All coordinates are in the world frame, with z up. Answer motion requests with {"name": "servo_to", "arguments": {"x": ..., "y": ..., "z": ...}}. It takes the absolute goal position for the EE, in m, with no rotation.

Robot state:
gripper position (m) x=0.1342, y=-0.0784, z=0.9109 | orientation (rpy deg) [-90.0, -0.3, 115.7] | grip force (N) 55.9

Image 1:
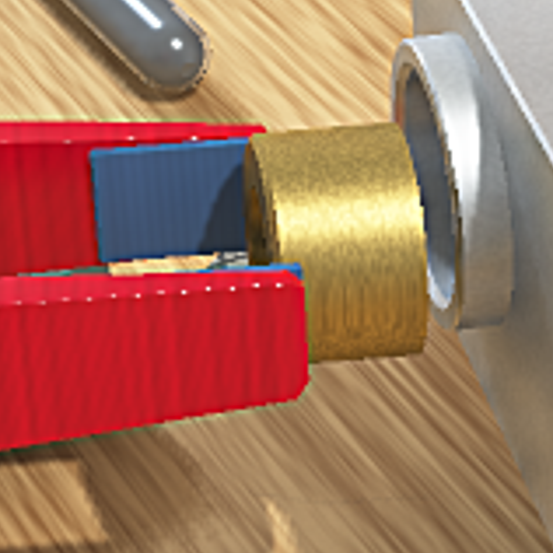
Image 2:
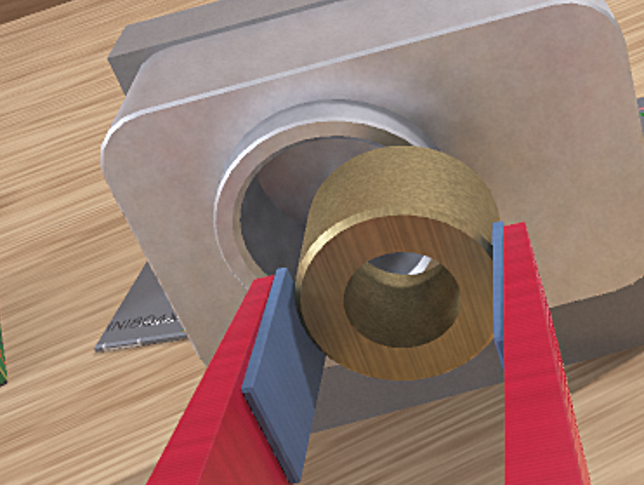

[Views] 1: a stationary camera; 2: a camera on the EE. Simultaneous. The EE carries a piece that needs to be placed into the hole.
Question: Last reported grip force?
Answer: 55.9 N
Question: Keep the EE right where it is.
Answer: {"name": "servo_to", "arguments": {"x": 0.1342, "y": -0.0784, "z": 0.9109}}
